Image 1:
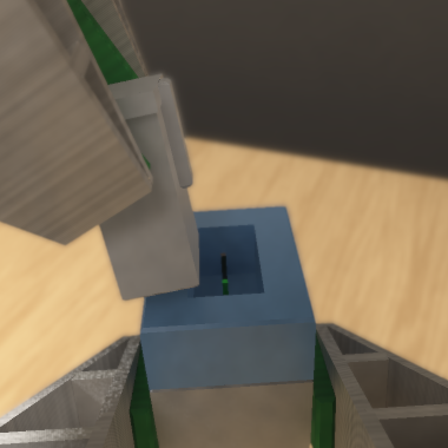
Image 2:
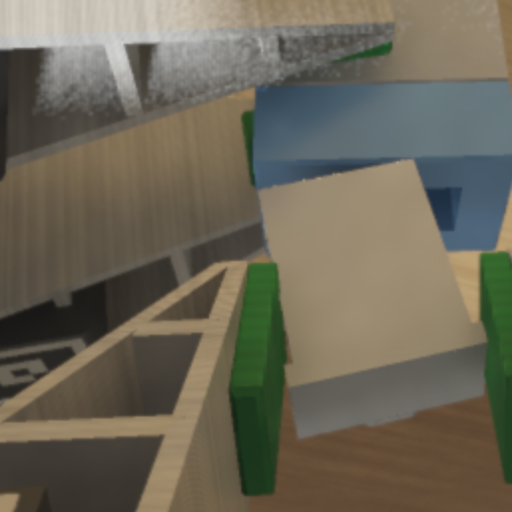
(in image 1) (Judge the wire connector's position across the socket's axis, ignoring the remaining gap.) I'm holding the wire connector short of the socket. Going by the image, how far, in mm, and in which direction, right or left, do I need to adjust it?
7.3 mm, right
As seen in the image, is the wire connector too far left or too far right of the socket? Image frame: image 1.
Too far left
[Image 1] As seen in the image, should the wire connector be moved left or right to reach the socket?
Right
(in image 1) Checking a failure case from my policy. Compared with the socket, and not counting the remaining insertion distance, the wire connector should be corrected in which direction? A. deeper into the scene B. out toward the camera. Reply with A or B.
A
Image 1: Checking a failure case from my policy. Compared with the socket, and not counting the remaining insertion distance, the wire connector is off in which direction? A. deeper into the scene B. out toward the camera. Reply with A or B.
B
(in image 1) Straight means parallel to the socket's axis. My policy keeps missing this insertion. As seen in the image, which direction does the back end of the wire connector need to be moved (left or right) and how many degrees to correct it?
Right, 8 degrees
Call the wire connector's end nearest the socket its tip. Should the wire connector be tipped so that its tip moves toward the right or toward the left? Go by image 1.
Its tip should move toward the left.
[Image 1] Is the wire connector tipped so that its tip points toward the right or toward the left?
Its tip points toward the right.
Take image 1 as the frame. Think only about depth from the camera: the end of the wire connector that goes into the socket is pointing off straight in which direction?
Toward the camera
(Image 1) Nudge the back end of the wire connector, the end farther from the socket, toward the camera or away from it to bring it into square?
Toward the camera
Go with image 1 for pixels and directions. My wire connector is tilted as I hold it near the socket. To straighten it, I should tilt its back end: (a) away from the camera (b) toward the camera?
b
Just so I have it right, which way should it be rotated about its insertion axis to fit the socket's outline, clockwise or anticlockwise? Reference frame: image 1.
Clockwise
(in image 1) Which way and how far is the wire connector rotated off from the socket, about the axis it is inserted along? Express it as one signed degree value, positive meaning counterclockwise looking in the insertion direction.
+2°
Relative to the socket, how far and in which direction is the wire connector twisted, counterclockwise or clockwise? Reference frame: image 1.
It's twisted 2° counterclockwise.
